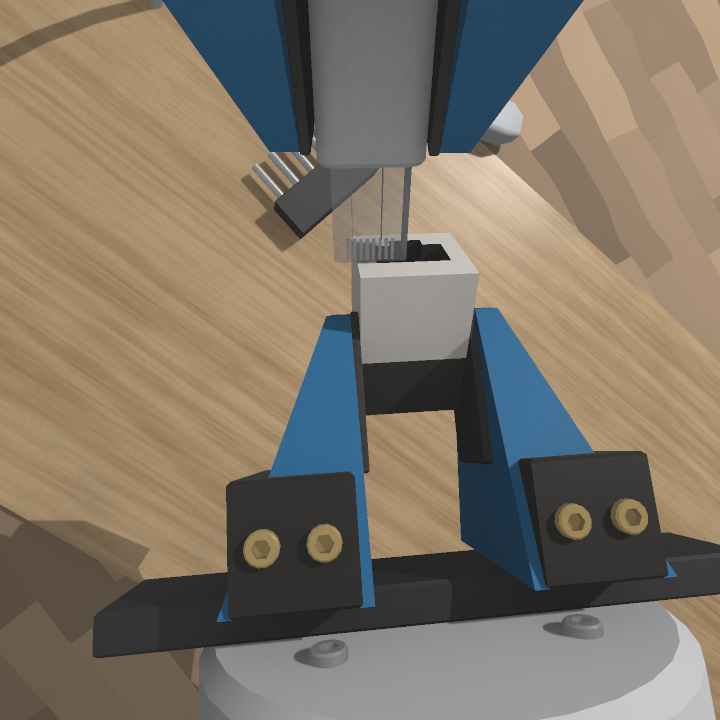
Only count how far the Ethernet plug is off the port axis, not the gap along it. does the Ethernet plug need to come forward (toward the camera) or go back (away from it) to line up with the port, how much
back, 1.5 mm
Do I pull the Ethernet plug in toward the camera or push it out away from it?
Push it out away from the camera, 1.5 mm.
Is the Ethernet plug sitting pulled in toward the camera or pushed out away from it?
Pulled in toward the camera, 1.5 mm.
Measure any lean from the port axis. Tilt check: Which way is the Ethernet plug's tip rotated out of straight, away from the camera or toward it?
The tip is rotated 2° away from the camera.
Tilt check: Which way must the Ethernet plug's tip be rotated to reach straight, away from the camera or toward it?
The tip must be rotated 2° toward the camera.
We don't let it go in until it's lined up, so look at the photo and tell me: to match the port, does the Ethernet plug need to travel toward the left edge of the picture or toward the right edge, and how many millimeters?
Toward the right edge, 6.9 mm
